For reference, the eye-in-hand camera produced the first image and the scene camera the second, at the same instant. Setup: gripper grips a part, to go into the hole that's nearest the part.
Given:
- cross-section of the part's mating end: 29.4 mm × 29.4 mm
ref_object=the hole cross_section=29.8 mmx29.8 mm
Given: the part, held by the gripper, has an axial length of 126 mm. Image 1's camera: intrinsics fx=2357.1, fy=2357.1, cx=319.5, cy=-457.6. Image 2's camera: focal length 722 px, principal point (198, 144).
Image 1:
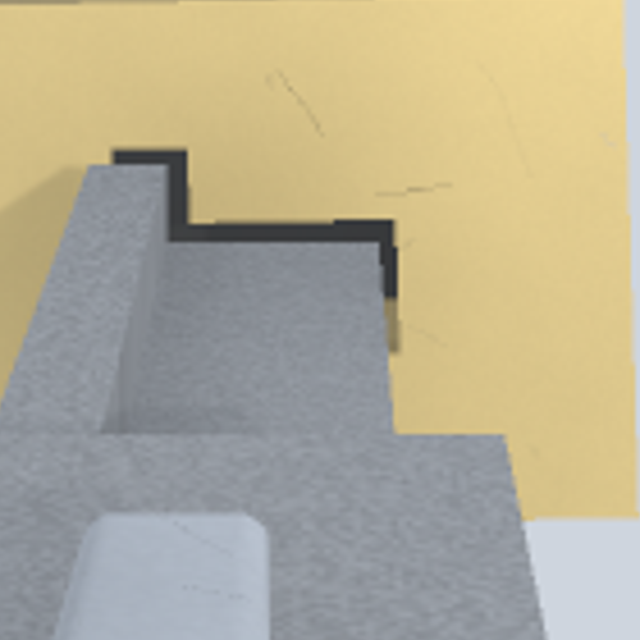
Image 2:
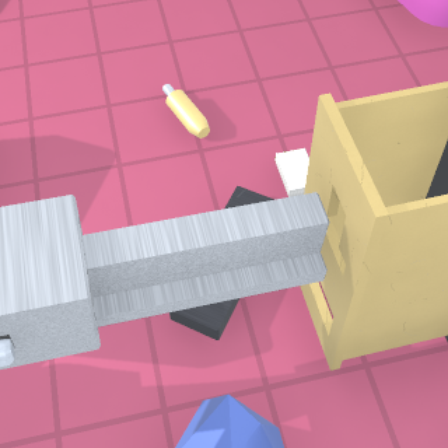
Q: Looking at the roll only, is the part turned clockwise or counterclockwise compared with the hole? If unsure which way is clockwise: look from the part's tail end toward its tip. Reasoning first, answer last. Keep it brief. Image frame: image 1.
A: Across its tip, its midline runs from (96, 307) to (371, 307)
Matched to the hole, that would run from (97, 311) to (371, 302)
So it's rolled about 2° clockwise
Answer: clockwise

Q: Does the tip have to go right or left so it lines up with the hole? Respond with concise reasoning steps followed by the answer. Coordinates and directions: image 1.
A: Tip at (234, 307), hole at (255, 289)
Gap along the axis ≈ 6.2 mm
Pushed straight in, it lands at (238, 288)
Its miss has a component of 16.4 px left
Scale that way ≈ 9.58 px/mm
Offset = 16.4 / 9.58 = 1.7 mm
Answer: right

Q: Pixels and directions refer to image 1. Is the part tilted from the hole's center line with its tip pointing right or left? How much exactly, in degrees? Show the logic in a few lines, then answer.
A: Tip at (234, 307)
30 mm back along its center line: (221, 416)
If it were straight, that would be at (208, 415)
The difference has a component of 13.2 px right
At about 11.22 px/mm, that's 13.2 / 11.22 = 1.2 mm
Its tail end leans asin(1.2 / 30) = 2° that way, so its tip points left
Answer: 2° left

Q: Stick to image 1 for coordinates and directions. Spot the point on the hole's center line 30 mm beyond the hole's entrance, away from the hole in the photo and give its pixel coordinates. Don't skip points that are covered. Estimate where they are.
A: (233, 392)

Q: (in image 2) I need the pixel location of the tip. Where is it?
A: (318, 228)

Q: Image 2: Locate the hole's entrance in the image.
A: (334, 222)

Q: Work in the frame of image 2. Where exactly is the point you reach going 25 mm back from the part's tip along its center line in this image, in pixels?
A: (255, 240)

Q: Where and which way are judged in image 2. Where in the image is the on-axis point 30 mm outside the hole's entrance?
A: (258, 238)

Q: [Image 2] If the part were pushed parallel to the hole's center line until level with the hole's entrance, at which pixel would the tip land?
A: (333, 224)

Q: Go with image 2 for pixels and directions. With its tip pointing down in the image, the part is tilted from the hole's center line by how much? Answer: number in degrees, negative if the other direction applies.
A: 1
